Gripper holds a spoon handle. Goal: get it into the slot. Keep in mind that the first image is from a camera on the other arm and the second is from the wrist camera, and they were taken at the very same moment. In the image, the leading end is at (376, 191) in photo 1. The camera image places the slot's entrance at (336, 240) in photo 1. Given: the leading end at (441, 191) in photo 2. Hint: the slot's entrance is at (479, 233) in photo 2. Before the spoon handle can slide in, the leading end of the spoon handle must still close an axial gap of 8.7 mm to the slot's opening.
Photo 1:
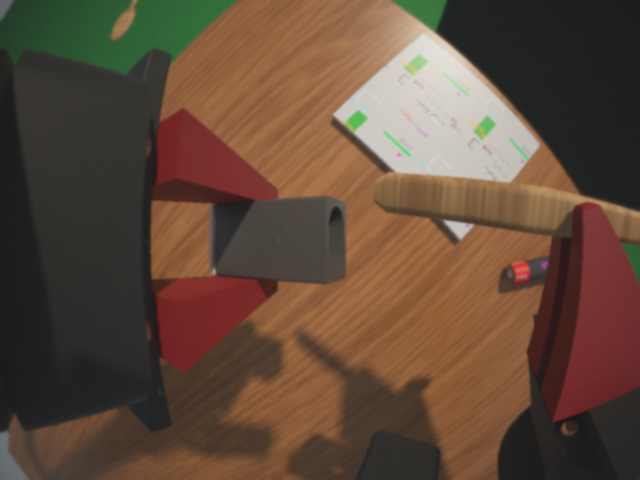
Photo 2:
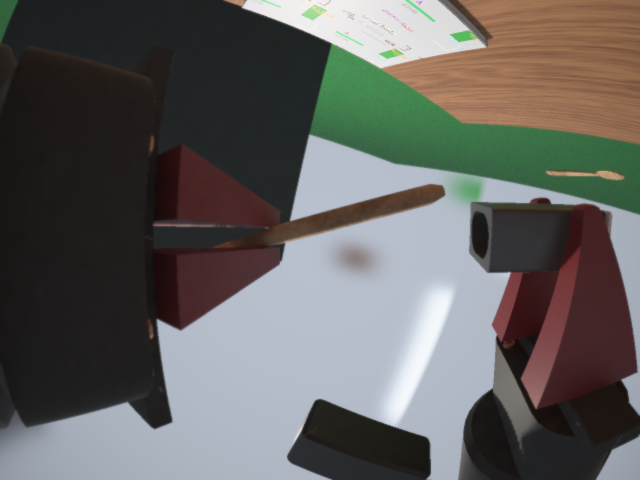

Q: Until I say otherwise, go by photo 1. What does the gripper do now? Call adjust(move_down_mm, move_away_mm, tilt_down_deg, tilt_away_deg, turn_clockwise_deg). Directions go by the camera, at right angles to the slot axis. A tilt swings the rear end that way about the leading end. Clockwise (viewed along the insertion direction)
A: adjust(13.4, -12.3, -8, 14, 11)
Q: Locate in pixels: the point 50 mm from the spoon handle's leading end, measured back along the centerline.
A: (551, 212)
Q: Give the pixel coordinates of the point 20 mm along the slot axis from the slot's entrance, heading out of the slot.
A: (411, 240)
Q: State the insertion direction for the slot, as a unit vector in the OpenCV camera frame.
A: [-0.92, 0.00, 0.39]
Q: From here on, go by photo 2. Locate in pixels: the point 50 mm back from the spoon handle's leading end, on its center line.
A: (289, 231)
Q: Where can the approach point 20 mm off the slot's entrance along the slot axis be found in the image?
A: (408, 234)
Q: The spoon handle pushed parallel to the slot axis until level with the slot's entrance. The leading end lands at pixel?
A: (467, 191)
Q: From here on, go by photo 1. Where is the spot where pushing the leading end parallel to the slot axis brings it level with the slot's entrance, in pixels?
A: (349, 192)
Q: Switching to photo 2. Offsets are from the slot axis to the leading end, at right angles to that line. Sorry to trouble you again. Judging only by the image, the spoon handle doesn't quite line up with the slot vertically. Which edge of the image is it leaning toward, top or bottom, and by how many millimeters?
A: Top, 12.3 mm
